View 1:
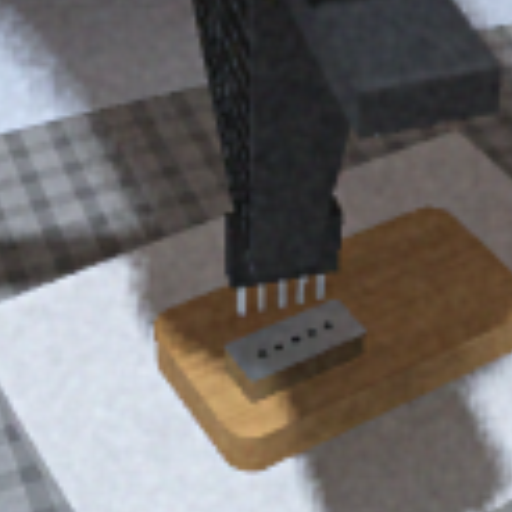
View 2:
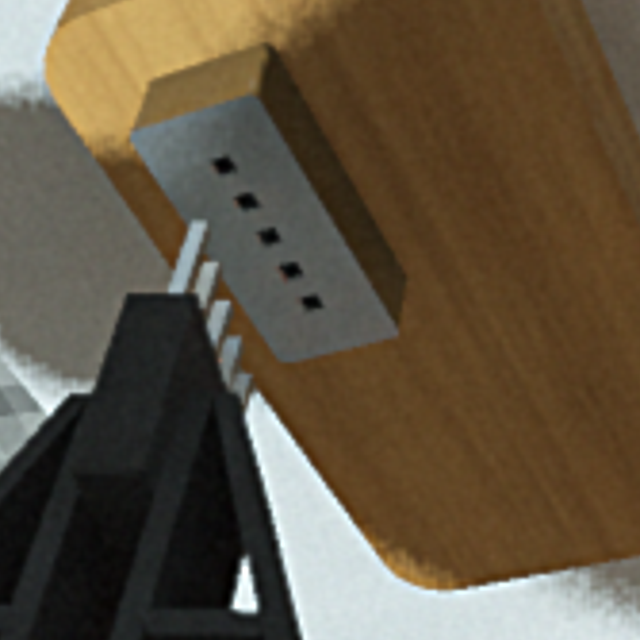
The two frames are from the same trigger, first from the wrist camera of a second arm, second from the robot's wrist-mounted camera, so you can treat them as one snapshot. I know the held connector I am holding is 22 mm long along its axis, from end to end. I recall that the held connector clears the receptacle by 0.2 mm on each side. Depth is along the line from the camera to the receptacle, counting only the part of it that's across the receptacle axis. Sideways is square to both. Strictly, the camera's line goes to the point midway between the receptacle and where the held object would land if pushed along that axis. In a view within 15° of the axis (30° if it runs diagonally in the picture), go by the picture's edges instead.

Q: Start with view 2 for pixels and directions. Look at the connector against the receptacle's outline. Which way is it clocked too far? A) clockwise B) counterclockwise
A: A
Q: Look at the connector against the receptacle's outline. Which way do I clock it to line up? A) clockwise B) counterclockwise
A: B
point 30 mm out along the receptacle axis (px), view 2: (191, 582)
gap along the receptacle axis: 10.0 mm
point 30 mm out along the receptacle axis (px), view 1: (300, 210)
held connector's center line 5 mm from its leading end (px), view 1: (281, 284)
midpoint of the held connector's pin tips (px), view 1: (280, 304)
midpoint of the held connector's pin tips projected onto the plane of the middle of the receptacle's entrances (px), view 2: (250, 205)
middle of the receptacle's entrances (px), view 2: (268, 238)
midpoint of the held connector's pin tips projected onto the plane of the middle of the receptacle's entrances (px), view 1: (279, 344)
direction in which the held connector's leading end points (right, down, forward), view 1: [-0.01, 0.63, 0.77]
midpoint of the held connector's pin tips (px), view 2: (224, 306)
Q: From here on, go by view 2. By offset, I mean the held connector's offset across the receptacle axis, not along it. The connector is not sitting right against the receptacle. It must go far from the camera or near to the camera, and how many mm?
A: Far from the camera, by 2.7 mm.
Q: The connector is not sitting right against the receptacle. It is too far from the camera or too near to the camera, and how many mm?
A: Too near to the camera, by 2.7 mm.
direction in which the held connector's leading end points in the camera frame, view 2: [0.02, -0.77, 0.64]
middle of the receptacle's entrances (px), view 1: (295, 338)
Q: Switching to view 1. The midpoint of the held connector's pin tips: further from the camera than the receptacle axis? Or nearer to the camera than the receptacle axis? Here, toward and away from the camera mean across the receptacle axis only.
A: nearer
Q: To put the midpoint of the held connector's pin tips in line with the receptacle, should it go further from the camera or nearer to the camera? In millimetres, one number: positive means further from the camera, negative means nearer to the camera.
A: 1.6
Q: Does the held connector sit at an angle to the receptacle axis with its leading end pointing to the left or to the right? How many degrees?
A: 0.5 deg left
